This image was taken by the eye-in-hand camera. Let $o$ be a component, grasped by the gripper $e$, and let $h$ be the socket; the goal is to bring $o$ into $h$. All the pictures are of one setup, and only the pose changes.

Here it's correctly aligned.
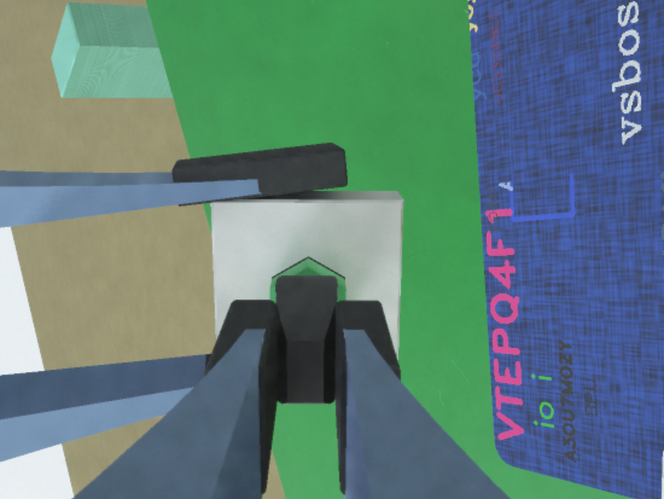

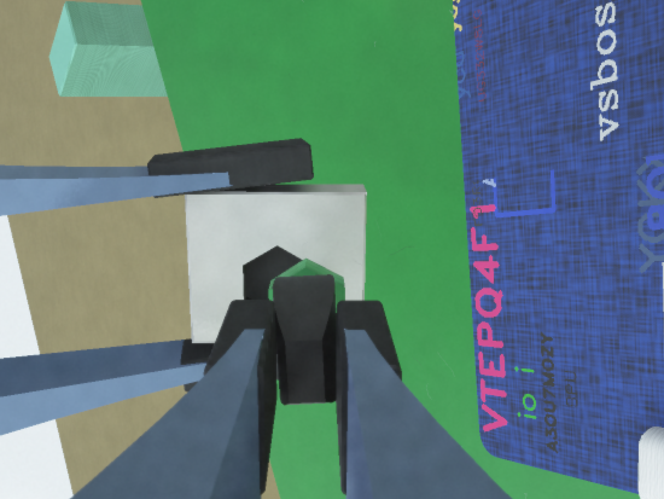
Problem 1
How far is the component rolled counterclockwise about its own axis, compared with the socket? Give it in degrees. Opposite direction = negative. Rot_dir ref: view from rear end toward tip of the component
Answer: 3.0

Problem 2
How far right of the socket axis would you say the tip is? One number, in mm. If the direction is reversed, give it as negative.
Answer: 7.5

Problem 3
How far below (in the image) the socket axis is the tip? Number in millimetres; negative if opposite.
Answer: 0.2

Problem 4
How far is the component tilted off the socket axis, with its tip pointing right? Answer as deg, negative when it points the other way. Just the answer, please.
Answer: 0.0

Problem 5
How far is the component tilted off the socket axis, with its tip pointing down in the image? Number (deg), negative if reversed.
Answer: 0.1
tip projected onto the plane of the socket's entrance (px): [308, 285]

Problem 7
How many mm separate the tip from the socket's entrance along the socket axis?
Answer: Unclear from nearly end-on: roughly 0 to 20 mm. A look from the side would help.

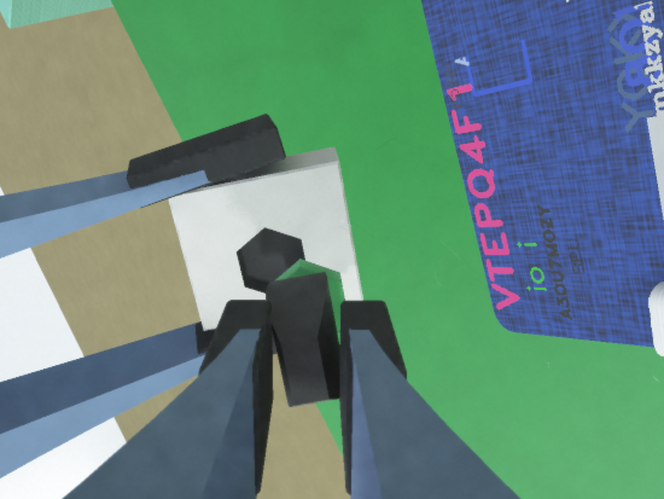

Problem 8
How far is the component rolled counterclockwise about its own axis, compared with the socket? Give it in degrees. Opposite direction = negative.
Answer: -0.2

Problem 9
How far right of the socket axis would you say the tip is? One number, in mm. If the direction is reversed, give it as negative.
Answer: 7.9

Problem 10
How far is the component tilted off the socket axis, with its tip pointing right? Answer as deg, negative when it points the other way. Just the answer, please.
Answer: 2.6

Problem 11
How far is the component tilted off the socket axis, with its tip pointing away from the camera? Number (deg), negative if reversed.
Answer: 8.0
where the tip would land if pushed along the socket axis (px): [304, 262]
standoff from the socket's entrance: 24.0 mm

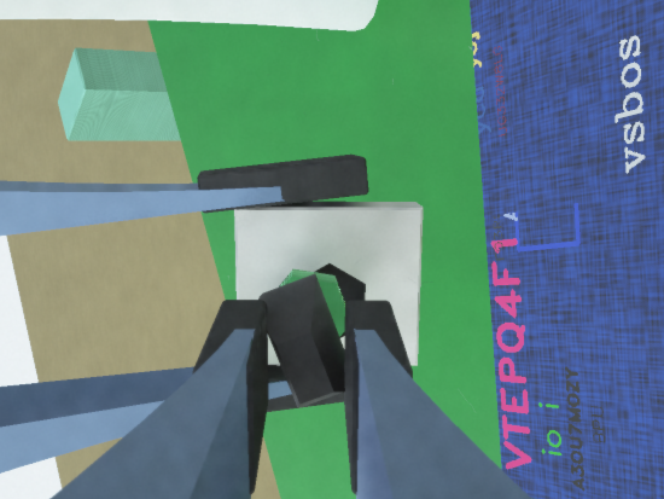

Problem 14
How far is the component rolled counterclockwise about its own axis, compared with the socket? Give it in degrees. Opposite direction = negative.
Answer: 20.9

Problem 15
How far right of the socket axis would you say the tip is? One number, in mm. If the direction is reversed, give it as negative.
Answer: -4.8

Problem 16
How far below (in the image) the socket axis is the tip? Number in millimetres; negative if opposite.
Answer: 0.0

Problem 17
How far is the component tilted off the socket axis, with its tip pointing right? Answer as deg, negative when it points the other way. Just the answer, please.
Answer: 0.0

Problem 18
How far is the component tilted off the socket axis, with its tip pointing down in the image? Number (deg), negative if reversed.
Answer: 0.0
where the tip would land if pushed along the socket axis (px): [308, 304]

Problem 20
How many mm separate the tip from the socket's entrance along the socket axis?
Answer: Unclear from nearly end-on: roughly 0 to 10 mm. A look from the side would help.

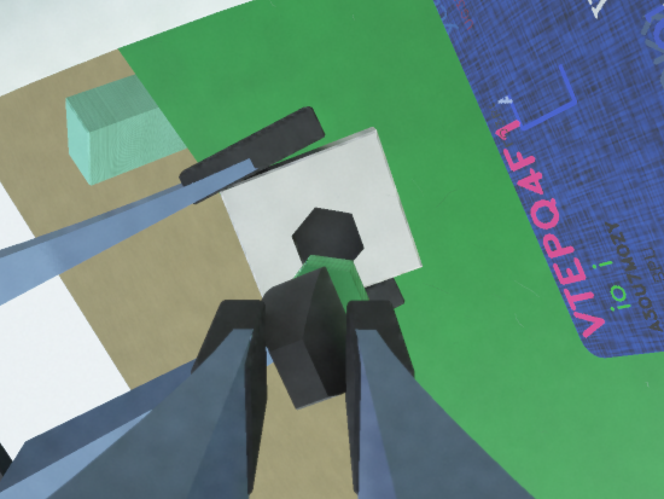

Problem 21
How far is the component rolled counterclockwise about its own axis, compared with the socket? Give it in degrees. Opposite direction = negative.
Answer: 2.8

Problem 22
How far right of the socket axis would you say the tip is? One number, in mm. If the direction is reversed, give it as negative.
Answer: -0.3

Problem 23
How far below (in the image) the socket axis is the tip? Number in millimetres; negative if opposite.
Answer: 5.7

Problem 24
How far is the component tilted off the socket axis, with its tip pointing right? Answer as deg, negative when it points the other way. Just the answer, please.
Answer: 6.2

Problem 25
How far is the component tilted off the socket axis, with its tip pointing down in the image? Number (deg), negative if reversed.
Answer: -2.4
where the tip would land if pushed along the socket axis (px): [326, 263]

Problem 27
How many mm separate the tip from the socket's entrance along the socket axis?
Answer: Unclear from nearly end-on: roughly 16 to 39 mm. A look from the side would help.

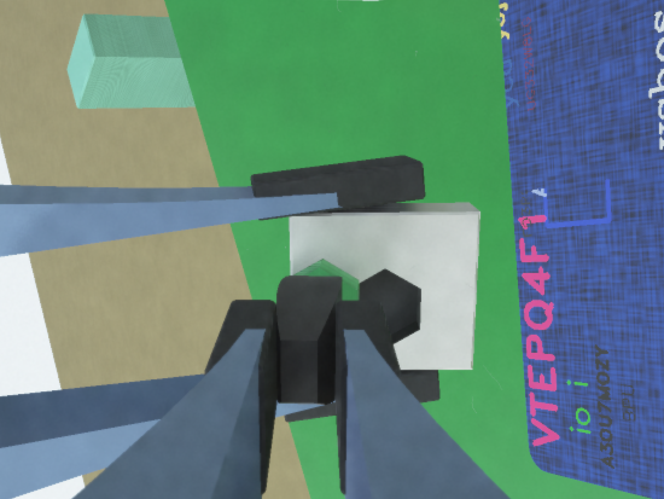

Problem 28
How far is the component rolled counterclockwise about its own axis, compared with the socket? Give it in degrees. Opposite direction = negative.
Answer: -0.6

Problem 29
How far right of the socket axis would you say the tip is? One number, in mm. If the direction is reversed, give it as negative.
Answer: -14.1

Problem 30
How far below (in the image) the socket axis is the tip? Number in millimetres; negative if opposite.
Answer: -2.8

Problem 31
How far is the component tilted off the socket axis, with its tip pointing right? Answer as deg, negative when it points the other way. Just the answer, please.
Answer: 4.4

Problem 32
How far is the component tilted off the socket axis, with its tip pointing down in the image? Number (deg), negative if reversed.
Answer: -0.3
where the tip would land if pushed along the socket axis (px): [323, 297]

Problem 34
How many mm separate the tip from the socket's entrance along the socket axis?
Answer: Unclear from nearly end-on: roughly 0 to 9 mm. A look from the side would help.

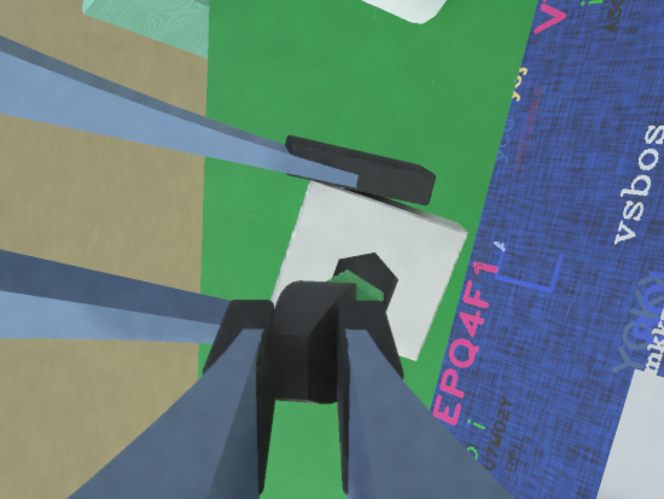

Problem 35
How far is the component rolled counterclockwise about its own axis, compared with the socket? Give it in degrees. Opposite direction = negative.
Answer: 18.9

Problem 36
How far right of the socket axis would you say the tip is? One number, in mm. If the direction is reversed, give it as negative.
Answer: -4.8

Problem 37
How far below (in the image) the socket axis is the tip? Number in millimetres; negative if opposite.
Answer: -1.7

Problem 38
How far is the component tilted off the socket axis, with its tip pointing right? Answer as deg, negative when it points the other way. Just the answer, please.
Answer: 12.6

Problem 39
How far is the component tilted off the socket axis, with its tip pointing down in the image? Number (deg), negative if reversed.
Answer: 3.7
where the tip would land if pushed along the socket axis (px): [344, 280]

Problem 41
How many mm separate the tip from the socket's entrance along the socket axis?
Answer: Unclear from nearly end-on: roughly 17 to 40 mm. A look from the side would help.

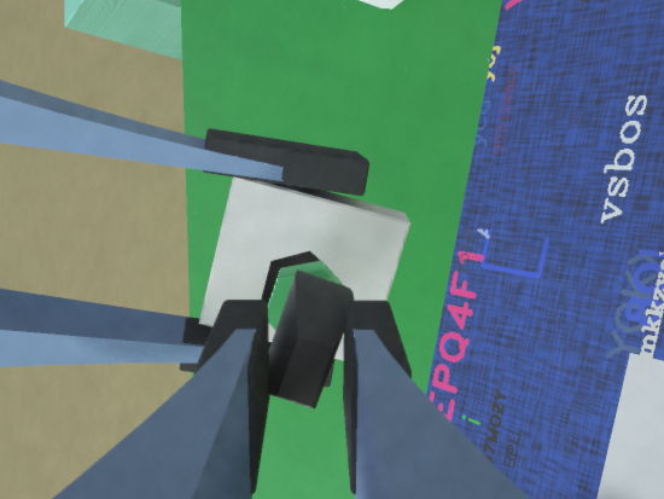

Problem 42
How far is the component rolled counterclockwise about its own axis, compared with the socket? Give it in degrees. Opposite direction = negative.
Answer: -4.1

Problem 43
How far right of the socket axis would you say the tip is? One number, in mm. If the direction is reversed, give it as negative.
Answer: 2.1

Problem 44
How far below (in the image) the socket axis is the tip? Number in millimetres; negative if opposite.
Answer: -0.3

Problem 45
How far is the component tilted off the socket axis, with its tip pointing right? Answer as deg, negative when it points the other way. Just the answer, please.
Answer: 0.0

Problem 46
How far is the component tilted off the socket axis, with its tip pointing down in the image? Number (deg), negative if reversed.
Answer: 0.0
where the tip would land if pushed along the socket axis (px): [308, 287]

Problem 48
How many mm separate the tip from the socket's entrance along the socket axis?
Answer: Unclear from nearly end-on: roughly 0 to 18 mm. A look from the side would help.
